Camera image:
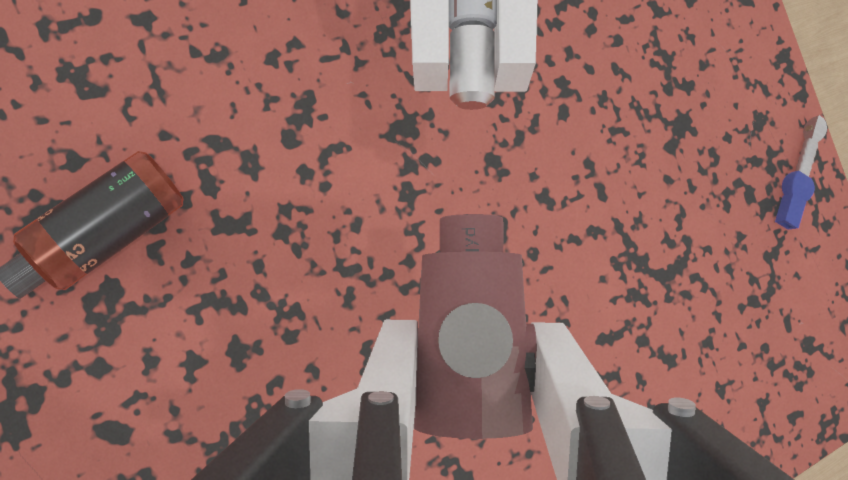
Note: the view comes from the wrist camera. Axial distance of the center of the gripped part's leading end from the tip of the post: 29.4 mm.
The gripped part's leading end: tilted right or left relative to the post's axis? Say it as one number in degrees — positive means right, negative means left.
-1

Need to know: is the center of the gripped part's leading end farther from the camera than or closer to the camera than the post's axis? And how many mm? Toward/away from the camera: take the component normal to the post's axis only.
Closer, 2.3 mm

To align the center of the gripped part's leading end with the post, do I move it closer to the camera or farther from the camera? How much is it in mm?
Farther, 2.3 mm
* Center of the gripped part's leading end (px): (471, 218)
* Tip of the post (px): (472, 105)
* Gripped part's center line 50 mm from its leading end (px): (472, 423)
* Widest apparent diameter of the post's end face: 29 px
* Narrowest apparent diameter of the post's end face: 9 px
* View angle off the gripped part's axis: 83°
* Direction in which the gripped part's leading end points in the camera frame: [0.00, -1.00, 0.10]
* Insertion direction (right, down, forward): [0.01, -1.00, 0.09]
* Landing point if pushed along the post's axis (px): (471, 102)
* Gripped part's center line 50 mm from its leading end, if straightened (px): (470, 422)
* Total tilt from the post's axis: 1°
